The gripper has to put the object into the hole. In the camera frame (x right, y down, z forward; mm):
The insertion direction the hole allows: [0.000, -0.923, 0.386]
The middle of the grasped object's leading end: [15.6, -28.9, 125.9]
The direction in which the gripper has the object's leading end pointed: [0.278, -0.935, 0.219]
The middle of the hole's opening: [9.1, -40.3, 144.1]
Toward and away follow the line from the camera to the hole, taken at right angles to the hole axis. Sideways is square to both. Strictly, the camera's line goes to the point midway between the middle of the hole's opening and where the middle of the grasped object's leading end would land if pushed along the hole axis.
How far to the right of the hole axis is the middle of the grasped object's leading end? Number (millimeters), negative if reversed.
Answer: 8
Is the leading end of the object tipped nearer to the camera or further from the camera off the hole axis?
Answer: Nearer
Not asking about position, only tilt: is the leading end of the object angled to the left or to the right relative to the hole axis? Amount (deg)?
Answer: 17 degrees right
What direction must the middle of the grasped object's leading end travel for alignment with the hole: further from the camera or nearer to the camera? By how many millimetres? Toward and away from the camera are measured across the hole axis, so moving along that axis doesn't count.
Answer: 12 mm further
